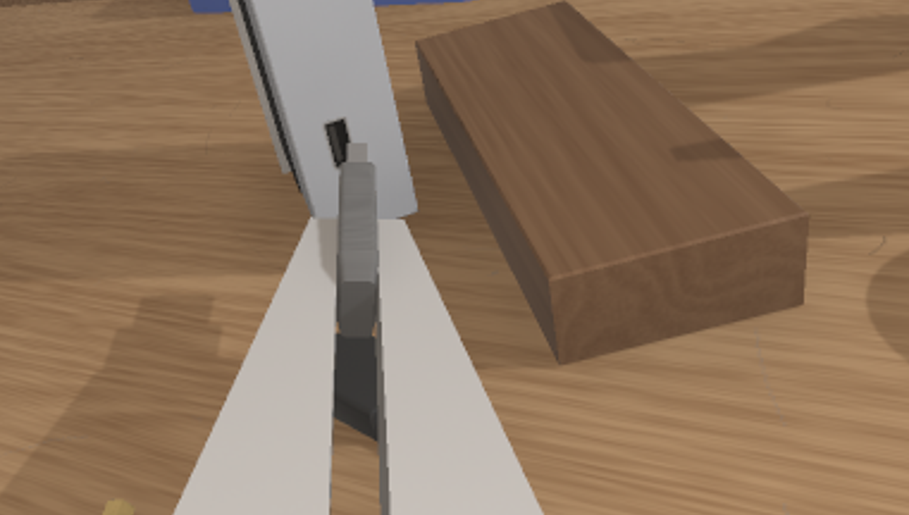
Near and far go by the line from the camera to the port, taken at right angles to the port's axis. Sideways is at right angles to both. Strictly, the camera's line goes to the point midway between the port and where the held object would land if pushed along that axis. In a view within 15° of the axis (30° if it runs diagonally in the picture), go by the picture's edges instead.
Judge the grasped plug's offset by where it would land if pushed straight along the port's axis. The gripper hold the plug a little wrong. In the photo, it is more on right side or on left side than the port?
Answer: Right side

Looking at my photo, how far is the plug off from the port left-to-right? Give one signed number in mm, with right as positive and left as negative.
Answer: +1.0 mm

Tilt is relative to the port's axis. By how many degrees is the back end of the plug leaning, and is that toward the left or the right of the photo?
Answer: 13.8°, toward the left.

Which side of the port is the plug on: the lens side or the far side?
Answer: the lens side

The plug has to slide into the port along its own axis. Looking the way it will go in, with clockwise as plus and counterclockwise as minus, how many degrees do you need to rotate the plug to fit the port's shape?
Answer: -13.9°

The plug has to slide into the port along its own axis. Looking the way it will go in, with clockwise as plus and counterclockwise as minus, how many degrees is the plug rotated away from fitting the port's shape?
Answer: +13.9°
